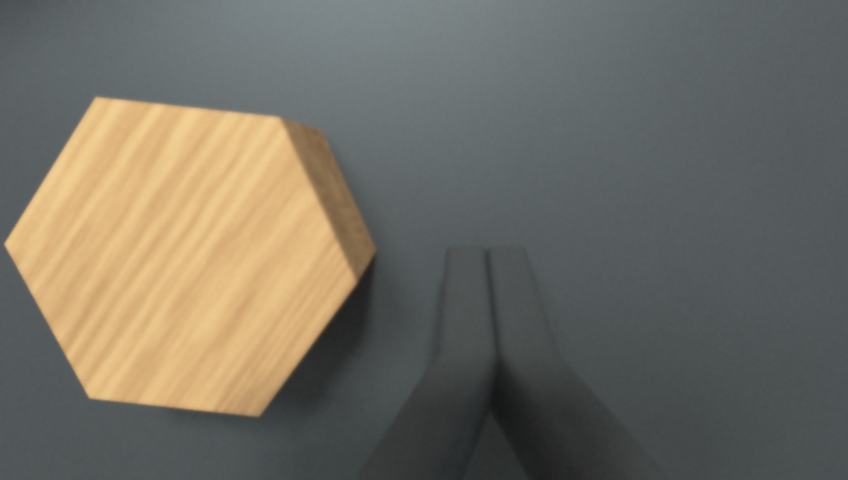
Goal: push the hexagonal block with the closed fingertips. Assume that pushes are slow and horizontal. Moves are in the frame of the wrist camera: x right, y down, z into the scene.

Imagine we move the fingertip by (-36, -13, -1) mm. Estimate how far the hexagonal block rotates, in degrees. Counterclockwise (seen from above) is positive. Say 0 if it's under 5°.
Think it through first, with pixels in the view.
The push goes from (483, 281) to (291, 212).
In the view, it goes mostly left.
The center of mass is at (219, 247). Projected to the push's height, it's at (229, 243).
The push's line passes above the center of mass.
Pushing left, above the center of mass, turns it counterclockwise.
Answer: 15

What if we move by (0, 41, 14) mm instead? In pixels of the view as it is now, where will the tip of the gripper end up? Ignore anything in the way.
(476, 469)

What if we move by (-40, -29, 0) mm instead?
(272, 127)
